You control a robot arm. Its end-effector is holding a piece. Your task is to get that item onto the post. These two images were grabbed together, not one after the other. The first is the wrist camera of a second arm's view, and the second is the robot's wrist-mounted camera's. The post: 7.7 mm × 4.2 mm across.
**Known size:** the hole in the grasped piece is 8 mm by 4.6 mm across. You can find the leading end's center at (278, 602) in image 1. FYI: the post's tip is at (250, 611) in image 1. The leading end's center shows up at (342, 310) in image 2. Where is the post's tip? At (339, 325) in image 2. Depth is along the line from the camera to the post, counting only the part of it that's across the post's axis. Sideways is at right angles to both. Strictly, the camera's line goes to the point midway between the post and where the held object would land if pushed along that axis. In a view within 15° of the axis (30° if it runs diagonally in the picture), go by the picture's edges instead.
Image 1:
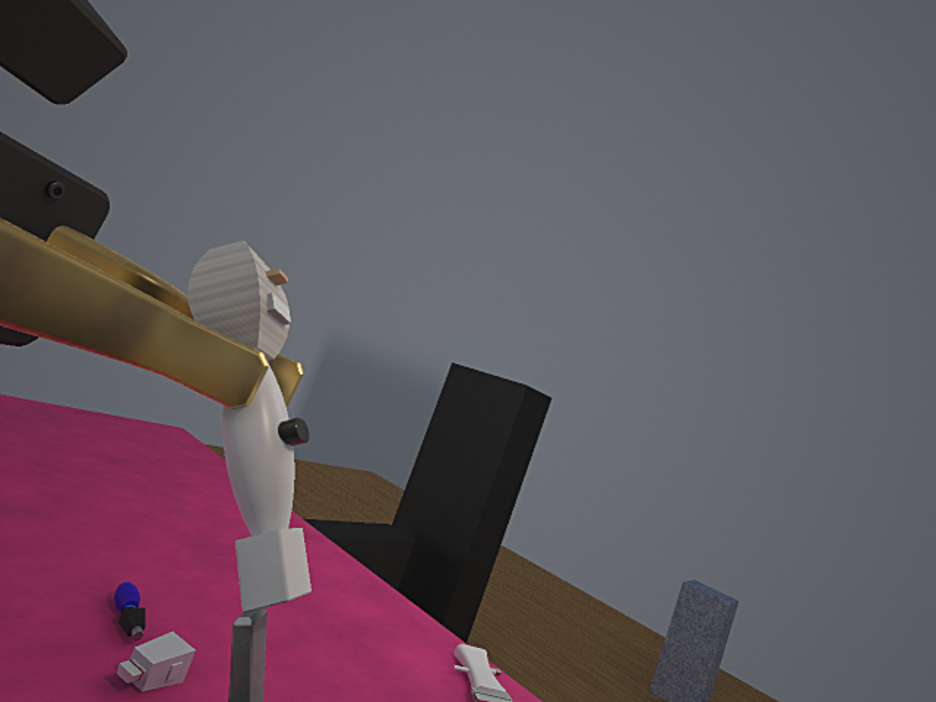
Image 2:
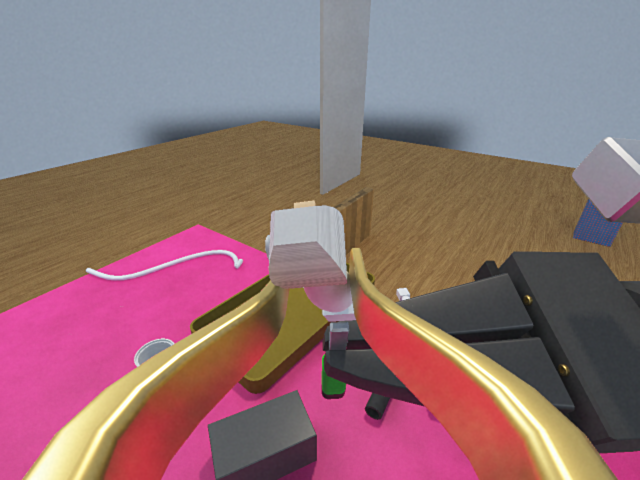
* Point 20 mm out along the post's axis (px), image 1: (256, 506)
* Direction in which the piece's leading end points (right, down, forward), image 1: [0.24, 0.92, -0.31]
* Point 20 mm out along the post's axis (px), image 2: (342, 301)
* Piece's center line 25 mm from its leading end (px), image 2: (333, 294)
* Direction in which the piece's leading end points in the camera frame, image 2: [0.18, 0.41, 0.89]
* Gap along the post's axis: 2.3 mm
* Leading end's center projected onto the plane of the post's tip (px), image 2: (342, 312)
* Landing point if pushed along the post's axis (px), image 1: (278, 614)
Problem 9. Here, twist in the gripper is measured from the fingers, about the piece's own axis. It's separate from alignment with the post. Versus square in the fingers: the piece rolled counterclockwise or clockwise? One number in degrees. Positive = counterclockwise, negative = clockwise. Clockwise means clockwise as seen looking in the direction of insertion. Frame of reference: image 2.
1
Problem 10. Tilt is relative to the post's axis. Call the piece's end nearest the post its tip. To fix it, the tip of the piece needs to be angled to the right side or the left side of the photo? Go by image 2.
It needs to be angled to the left side.
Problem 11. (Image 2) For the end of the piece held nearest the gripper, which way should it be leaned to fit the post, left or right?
right
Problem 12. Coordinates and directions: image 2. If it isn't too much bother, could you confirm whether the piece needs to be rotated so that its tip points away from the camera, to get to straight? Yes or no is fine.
No
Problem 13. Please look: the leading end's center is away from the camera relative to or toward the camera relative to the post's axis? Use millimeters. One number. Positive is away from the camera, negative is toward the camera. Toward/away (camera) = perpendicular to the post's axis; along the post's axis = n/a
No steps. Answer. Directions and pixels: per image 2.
6.1
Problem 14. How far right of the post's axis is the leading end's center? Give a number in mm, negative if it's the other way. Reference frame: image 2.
0.4
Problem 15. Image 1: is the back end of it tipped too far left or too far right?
left
